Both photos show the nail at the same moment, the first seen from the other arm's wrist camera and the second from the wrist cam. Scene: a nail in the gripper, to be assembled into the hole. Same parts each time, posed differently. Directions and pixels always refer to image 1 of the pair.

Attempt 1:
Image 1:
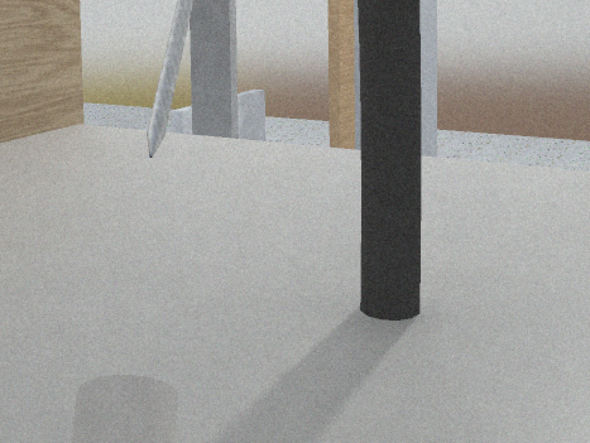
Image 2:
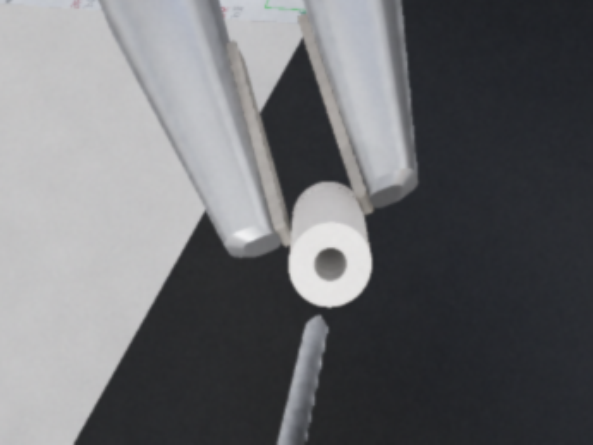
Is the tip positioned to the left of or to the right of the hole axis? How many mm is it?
Right, 0.5 mm
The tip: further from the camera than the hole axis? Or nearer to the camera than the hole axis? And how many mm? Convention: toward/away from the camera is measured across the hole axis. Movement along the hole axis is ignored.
Nearer, 2.7 mm
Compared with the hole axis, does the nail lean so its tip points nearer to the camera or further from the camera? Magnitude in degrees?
Nearer, 1.8°

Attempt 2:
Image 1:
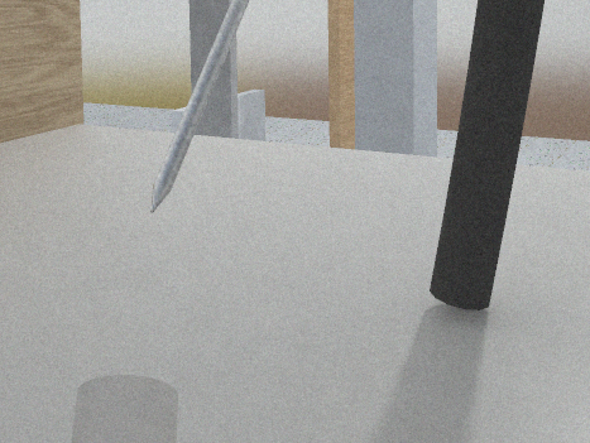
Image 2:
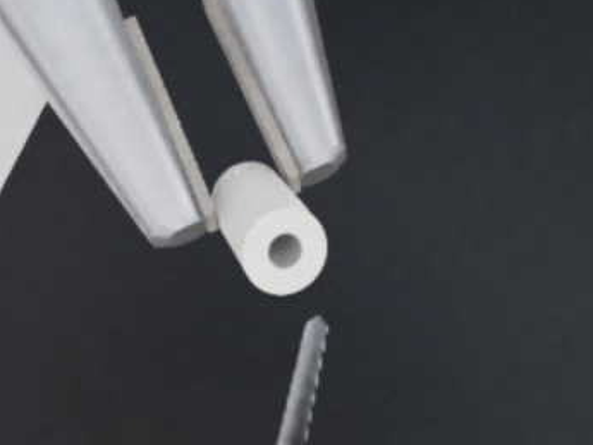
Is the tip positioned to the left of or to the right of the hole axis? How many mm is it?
Right, 1.1 mm
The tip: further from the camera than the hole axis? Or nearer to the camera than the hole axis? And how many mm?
0.0 mm
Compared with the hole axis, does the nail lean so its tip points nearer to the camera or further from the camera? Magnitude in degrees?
Further, 6.4°

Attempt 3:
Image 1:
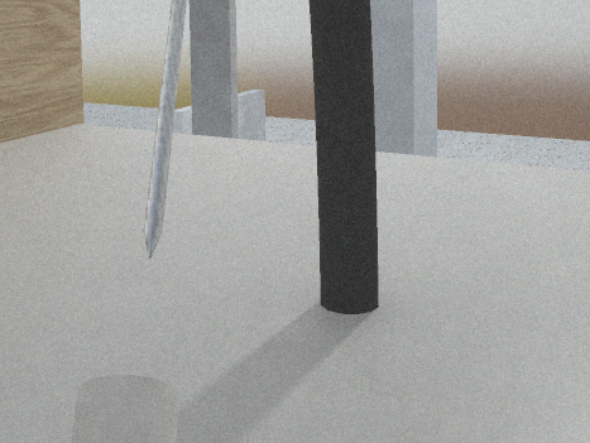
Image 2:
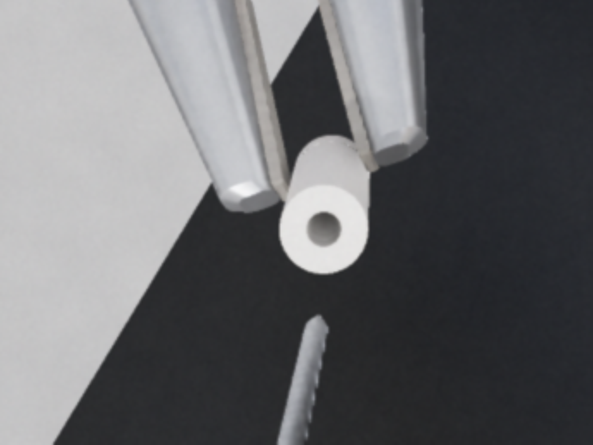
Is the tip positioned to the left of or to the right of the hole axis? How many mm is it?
Right, 1.3 mm
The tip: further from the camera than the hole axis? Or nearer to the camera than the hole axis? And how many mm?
Further, 3.6 mm

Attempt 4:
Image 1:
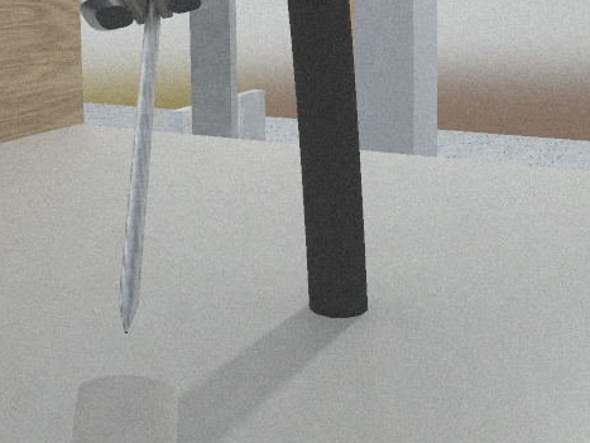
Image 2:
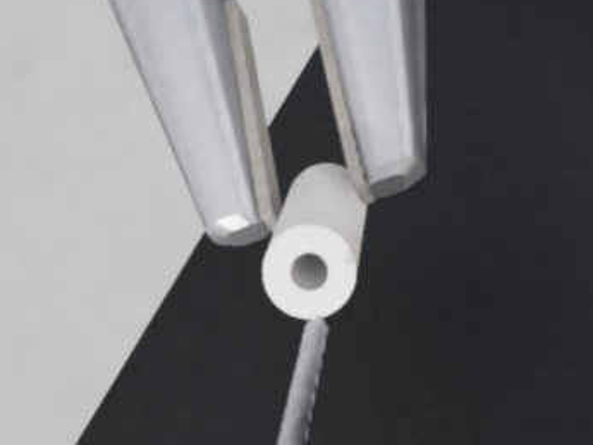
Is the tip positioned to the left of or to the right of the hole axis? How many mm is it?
Left, 0.8 mm
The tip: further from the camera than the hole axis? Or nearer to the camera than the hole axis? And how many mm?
Further, 2.6 mm
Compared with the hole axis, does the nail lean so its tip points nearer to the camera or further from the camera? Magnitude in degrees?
0.0°
